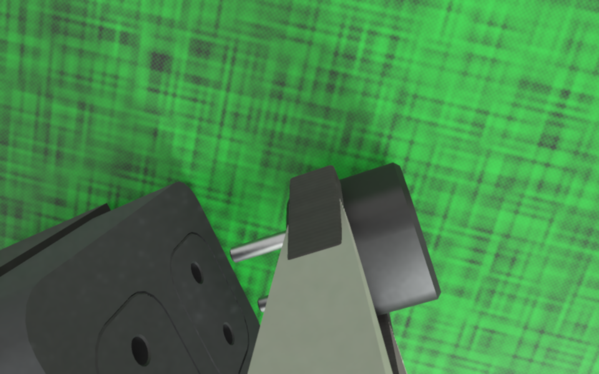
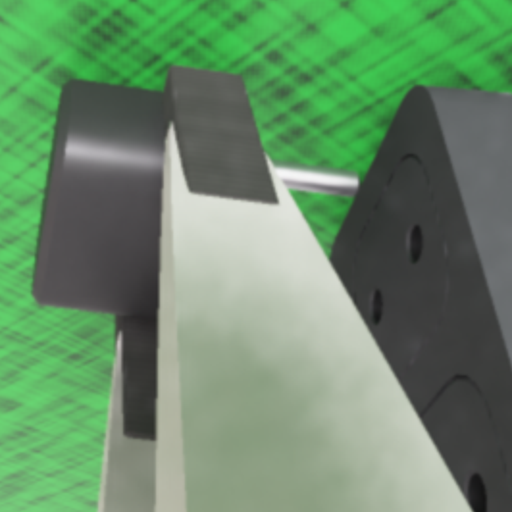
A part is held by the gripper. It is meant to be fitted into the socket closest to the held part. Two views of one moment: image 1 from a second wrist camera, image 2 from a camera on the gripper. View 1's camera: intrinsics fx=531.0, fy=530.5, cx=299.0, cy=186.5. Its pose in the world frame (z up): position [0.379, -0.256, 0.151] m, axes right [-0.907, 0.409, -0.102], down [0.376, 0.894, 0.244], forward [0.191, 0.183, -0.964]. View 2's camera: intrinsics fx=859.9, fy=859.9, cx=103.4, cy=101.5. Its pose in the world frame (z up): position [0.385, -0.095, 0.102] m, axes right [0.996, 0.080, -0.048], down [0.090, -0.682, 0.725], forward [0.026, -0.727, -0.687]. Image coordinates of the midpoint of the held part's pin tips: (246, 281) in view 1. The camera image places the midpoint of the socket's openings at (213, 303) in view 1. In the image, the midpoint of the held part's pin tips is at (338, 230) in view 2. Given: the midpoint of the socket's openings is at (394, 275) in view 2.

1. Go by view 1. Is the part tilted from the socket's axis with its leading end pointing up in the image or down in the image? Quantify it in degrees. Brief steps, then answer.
Leading end at (246, 281)
30 mm back along its center line: (349, 250)
If it were straight, that would be at (346, 242)
The difference has a component of 8.4 px down in the image
At about 3.79 px/mm, that's 8.4 / 3.79 = 2.2 mm
Its tail end leans asin(2.2 / 30) = 4° that way, so its leading end points up in the image
=> 4° up

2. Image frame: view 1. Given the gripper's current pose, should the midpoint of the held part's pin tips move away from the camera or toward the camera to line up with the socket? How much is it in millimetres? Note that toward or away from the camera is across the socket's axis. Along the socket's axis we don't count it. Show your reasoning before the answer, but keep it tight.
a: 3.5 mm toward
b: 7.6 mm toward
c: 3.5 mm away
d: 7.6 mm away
View 1: leading end at (246, 281), socket at (213, 303)
View 2: leading end at (338, 230), socket at (394, 275)
Let g be the gap along the axis, d the offset away from view 1's camera, and s the offset downward in view 1
s ≈ -2.4 mm
In view 1 it looks 10.4 mm out along the axis: 0.91 g + 0.41 d = 10.4
In view 2 it looks -6.7 mm across the axis (down is positive): -0.97 d - 0.26 s = -6.7
Solving: g = 8.0 mm, d = 7.6 mm
=> b

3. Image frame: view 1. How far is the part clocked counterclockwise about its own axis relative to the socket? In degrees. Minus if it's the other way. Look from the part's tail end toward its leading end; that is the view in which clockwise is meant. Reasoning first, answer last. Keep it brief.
Across its leading end, its midline runs from (229, 249) to (262, 310)
Matched to the socket, that would run from (231, 243) to (261, 317)
So it's rolled about 17° counterclockwise
=> 17

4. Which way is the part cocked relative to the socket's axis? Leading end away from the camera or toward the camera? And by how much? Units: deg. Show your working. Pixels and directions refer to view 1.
If it were straight, the part would be seen about 70° from end-on
It's seen about 72° from end-on
Its tail end leans 72 - 70 = 2° away from the camera, so its leading end points toward the camera
=> 2° toward
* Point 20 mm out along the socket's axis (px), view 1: (281, 277)
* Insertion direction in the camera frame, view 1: [-0.91, 0.38, 0.19]
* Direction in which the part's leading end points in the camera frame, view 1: [-0.94, 0.31, 0.18]
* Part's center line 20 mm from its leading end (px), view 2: (221, 214)
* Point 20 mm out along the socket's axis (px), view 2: (271, 265)
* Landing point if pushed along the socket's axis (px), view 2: (385, 234)
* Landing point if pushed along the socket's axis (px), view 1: (220, 291)
